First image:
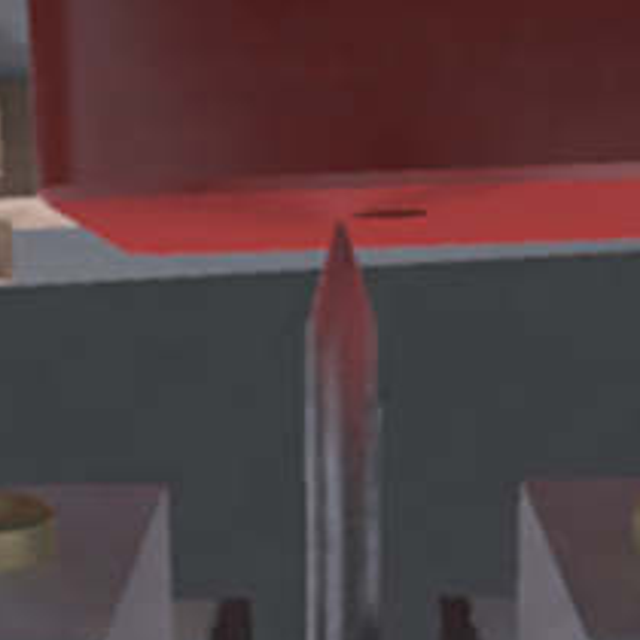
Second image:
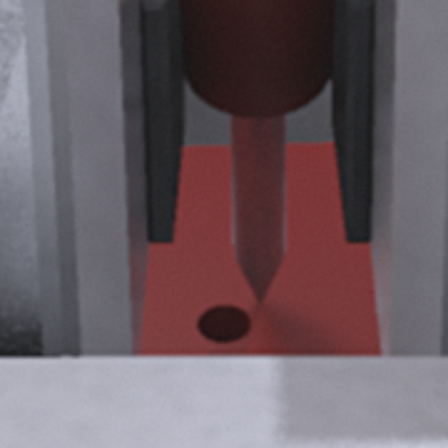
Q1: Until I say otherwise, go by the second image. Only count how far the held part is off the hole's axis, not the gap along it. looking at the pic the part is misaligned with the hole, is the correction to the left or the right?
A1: to the left

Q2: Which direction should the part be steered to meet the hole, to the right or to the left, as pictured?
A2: It should be steered to the left.

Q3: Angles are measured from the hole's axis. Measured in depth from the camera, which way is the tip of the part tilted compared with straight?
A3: Away from the camera

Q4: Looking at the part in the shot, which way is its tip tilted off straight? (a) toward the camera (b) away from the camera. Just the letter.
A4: b

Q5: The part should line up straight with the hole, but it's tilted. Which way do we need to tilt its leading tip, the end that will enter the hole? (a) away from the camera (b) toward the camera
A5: b

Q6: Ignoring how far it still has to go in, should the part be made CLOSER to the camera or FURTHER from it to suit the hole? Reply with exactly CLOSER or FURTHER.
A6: CLOSER
